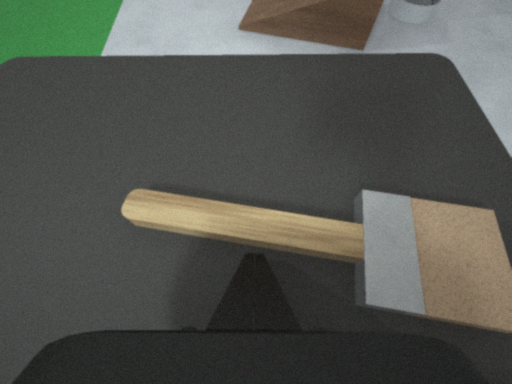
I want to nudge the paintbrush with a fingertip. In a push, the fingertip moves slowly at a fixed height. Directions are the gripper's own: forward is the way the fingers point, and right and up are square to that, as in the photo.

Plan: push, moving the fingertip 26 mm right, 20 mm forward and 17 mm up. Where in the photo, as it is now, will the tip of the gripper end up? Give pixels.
(300, 209)

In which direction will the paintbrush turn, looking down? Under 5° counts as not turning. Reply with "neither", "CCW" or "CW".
CW
